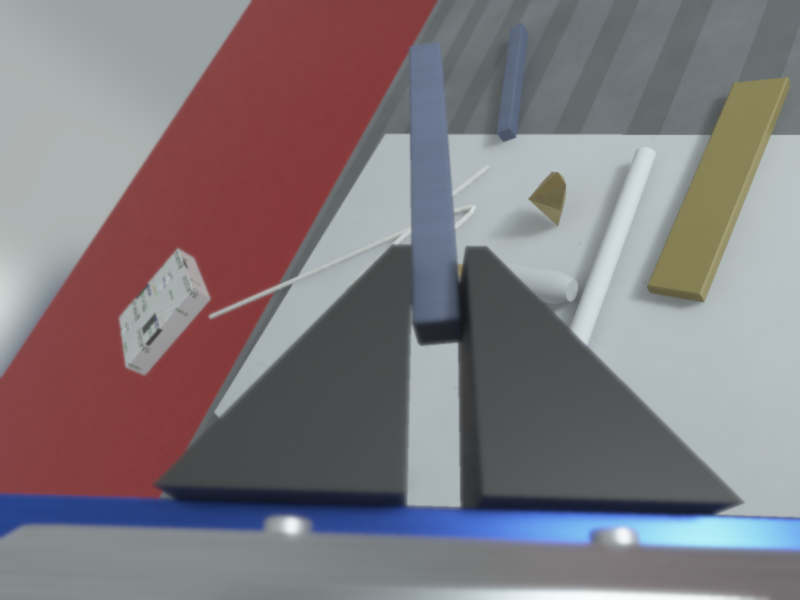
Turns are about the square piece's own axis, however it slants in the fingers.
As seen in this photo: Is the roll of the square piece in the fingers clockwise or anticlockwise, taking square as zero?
Anticlockwise
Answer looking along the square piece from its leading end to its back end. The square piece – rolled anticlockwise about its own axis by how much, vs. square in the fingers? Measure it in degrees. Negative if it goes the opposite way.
-10
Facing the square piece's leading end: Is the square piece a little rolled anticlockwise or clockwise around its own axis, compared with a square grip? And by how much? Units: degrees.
Clockwise, 10°
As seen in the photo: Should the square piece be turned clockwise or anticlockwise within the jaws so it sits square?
Clockwise
